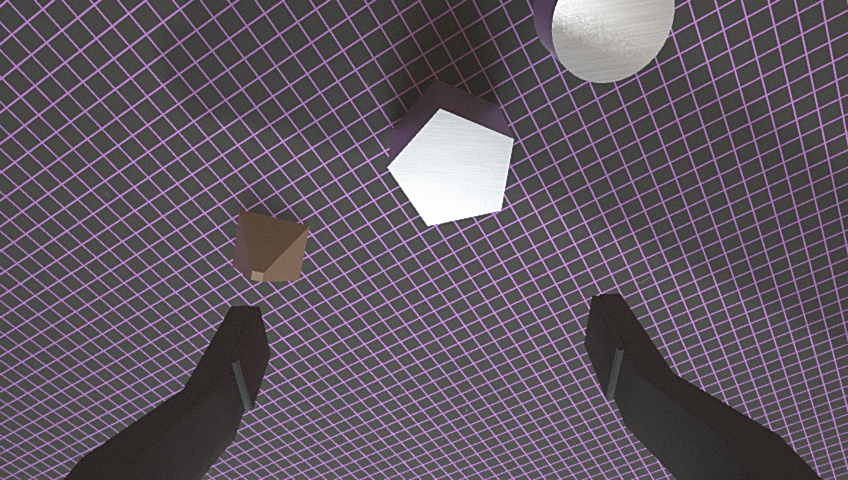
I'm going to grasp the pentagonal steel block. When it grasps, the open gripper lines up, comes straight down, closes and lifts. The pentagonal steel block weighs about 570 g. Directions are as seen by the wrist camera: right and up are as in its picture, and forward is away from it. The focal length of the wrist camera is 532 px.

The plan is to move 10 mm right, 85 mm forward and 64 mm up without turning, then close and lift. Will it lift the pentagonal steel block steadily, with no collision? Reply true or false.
true

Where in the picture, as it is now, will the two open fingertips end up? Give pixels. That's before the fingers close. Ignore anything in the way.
(348, 147) and (549, 140)

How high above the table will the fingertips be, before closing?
24 mm

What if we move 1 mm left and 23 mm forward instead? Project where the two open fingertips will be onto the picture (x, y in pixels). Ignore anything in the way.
(285, 317) and (561, 308)
